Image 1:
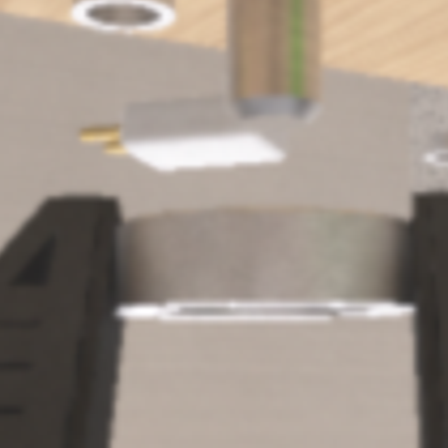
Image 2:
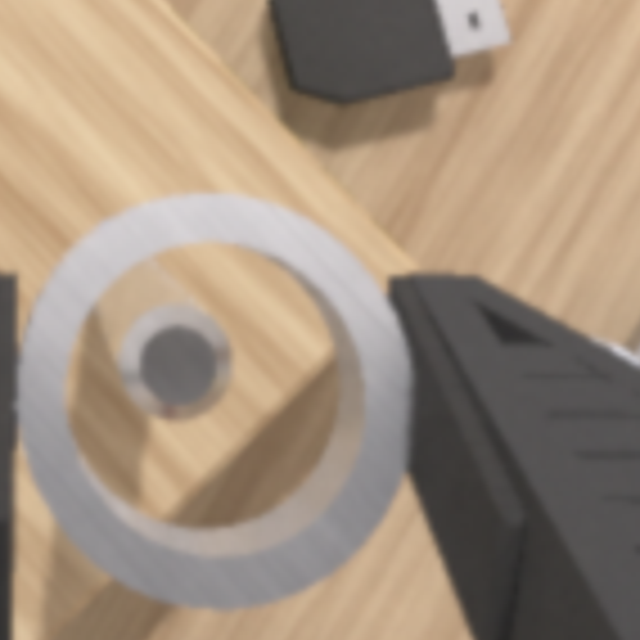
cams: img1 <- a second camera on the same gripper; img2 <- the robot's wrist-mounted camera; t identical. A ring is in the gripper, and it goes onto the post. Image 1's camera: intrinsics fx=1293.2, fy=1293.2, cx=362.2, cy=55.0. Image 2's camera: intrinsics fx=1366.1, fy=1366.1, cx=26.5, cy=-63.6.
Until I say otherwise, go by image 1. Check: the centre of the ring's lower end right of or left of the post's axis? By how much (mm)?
0.6 mm left

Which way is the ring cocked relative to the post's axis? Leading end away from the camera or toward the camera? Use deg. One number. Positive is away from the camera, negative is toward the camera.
-3.3

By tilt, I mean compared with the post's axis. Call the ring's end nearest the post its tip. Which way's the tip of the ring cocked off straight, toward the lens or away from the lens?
Toward
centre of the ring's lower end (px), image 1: (266, 224)
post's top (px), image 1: (273, 123)
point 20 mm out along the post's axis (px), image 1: (272, 356)
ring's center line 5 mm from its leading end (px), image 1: (266, 283)
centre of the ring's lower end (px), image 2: (200, 381)
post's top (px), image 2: (178, 365)
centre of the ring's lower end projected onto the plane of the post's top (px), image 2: (186, 359)
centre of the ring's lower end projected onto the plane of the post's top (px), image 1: (267, 124)
